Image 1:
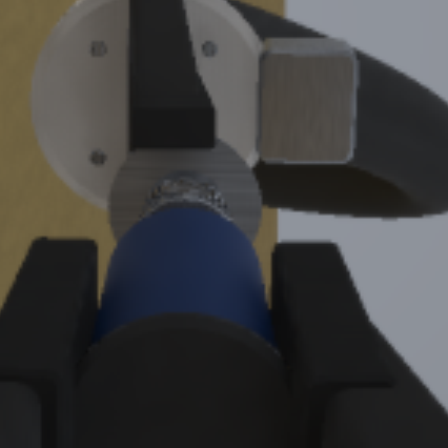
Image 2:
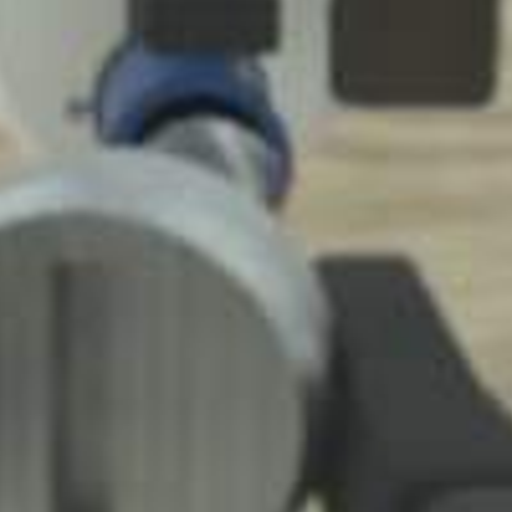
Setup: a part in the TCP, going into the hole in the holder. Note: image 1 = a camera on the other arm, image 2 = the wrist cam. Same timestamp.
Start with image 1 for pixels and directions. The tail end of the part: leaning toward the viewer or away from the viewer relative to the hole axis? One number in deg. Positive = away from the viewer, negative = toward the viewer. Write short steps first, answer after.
Tip at (185, 248)
50 mm back along its center line: (185, 210)
If it were straight, that would be at (185, 164)
The difference has a component of 45.0 px away from the viewer
At about 4.98 px/mm, that's 45.0 / 4.98 = 9.0 mm
Its tail end leans asin(9.0 / 50) = 10° that way, so its tip points toward the viewer
Answer: 10
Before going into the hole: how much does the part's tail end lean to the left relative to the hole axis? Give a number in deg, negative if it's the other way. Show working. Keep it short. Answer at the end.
Tip at (185, 248)
50 mm back along its center line: (185, 210)
If it were straight, that would be at (185, 164)
The difference has a component of 0.4 px to the left
At about 5.18 px/mm, that's 0.4 / 5.18 = 0.1 mm
Its tail end leans asin(0.1 / 50) = 0° that way
Answer: 0
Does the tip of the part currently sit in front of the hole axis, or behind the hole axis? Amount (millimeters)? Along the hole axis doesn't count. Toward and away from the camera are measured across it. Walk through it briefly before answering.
Image 1: tip at (185, 248), hole at (184, 281)
Image 2: tip at (207, 195), hole at (199, 167)
Let g be the gap along the axis, d the offset away from image 1's camera, and s the offset to the right in image 1
s ≈ 0.1 mm
In image 1 it looks 4.8 mm out along the axis: 0.35 g - 0.94 d = 4.8
In image 2 it looks 0.0 mm across the axis (right is positive): -0.95 d + 0.3 s = 0.0
Solving: g = 13.8 mm, d = 0.0 mm
Answer: 0.0 mm
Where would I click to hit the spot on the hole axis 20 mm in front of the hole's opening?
(184, 235)
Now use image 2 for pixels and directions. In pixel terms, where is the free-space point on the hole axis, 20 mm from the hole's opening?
(211, 210)
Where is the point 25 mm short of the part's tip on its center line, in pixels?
(172, 259)
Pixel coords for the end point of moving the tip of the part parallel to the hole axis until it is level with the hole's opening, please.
(199, 166)
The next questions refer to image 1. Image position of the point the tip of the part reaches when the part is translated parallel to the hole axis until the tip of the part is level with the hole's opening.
(184, 281)
